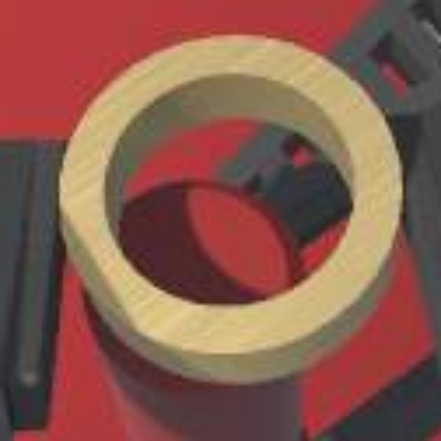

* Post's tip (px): (193, 275)
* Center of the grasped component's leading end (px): (236, 225)
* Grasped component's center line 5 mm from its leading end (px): (230, 198)
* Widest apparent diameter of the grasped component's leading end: 322 px
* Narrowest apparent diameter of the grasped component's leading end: 300 px
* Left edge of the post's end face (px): (99, 285)
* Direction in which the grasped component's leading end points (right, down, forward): [0.11, 0.48, 0.87]
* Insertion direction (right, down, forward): [0.06, 0.49, 0.87]
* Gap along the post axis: 0.001 m
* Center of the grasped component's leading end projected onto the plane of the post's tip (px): (237, 232)

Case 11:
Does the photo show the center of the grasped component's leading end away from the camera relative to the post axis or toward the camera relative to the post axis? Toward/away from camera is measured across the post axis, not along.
Away

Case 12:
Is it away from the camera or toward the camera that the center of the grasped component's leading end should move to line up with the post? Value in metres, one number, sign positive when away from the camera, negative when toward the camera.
-0.003
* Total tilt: 3°
